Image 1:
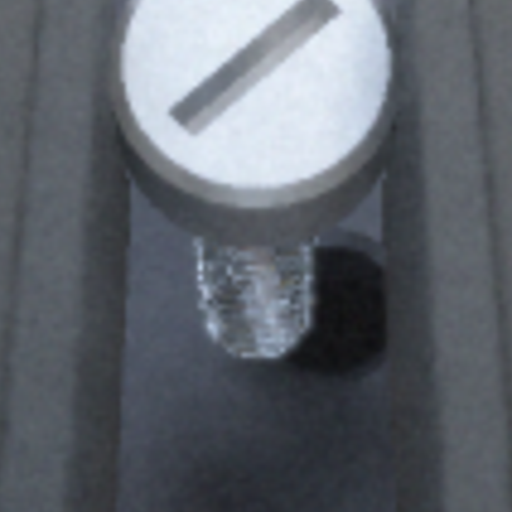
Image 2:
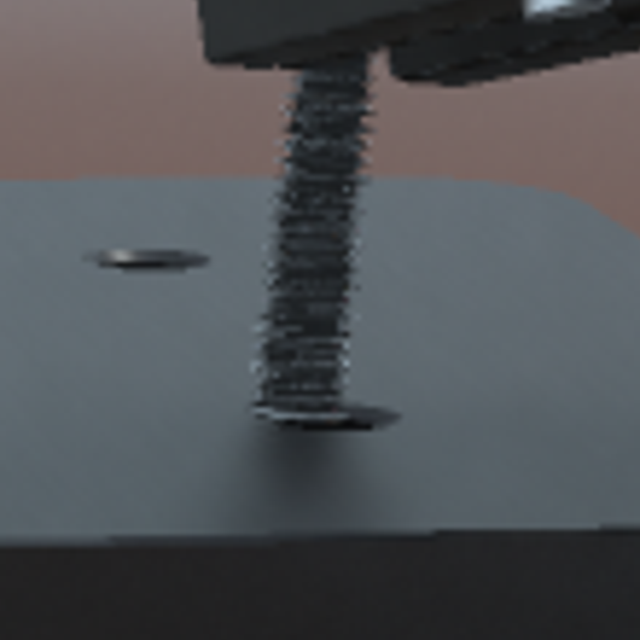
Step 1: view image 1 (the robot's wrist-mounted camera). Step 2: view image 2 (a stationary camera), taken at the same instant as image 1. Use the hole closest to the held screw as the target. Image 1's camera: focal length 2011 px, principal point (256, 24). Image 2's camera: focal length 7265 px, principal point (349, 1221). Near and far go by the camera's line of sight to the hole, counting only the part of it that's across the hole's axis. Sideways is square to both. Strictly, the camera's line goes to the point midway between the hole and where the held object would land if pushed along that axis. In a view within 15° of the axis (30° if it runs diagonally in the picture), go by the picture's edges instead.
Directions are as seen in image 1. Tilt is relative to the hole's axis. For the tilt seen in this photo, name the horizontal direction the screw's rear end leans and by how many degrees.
Right, 7°

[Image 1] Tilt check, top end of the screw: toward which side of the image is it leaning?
Right

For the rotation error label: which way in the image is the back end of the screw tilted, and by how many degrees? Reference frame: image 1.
Right, 7°

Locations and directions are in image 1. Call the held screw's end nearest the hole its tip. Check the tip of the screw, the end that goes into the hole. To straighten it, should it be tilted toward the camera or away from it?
Toward the camera

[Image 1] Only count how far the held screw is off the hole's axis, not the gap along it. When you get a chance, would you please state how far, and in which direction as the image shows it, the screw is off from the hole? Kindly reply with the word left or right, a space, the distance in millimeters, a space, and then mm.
left 3.7 mm

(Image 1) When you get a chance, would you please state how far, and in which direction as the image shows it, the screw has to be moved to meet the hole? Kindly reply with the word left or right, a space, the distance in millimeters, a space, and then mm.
right 3.7 mm
